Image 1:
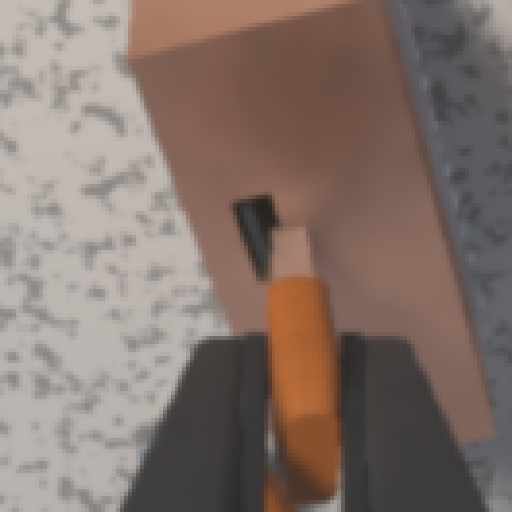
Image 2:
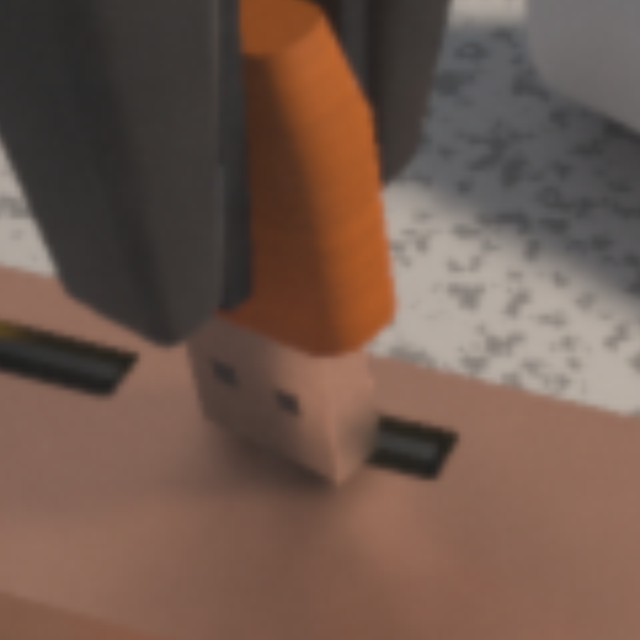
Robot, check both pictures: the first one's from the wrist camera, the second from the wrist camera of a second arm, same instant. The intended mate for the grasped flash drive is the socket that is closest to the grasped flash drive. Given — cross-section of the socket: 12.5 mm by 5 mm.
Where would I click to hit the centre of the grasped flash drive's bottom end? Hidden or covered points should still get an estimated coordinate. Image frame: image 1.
[287, 266]

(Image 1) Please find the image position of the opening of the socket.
[264, 239]

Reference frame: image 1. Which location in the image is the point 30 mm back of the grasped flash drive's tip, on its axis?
[311, 448]

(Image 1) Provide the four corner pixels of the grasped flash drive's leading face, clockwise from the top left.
[268, 227], [306, 225], [306, 303], [269, 305]

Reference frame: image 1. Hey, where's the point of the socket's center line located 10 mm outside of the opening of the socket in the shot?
[266, 292]

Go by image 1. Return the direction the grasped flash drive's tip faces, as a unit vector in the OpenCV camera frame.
[-0.09, -0.64, 0.77]

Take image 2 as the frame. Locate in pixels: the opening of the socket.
[360, 435]

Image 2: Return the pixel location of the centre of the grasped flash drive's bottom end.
[291, 431]

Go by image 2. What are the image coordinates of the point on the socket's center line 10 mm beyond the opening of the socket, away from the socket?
[351, 318]

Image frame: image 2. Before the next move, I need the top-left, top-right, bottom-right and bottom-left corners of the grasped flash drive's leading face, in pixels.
[201, 419], [244, 379], [384, 443], [341, 485]

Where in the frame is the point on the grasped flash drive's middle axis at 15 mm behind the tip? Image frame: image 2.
[254, 251]

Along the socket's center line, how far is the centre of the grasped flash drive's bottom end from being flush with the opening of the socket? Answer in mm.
0 mm

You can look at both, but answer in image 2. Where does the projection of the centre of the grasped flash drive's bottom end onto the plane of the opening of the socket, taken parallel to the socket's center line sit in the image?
[292, 436]

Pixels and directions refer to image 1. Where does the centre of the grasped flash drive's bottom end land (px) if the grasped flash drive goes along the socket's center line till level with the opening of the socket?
[287, 263]

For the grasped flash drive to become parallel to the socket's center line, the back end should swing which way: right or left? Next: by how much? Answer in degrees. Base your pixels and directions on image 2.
Right, 4°

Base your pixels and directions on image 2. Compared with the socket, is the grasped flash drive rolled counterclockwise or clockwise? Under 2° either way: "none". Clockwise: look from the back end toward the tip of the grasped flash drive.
Clockwise

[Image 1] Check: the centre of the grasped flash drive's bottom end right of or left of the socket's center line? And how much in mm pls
Right, 3 mm

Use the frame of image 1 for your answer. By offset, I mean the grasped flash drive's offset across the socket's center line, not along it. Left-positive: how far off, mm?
-3 mm
